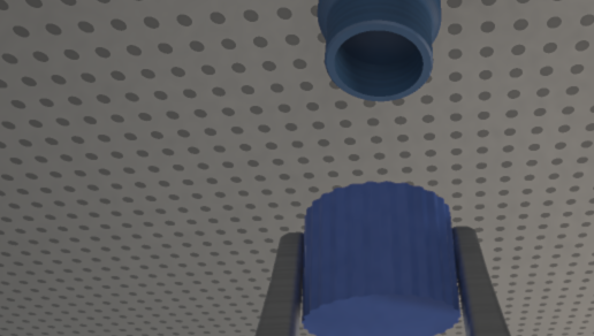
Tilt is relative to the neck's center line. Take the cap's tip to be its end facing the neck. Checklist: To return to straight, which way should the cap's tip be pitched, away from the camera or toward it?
The tip should be pitched 4° away from the camera.
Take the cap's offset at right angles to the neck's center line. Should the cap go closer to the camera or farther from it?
Closer
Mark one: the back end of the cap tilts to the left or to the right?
right
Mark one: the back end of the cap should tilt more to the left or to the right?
left
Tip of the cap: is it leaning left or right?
Left.
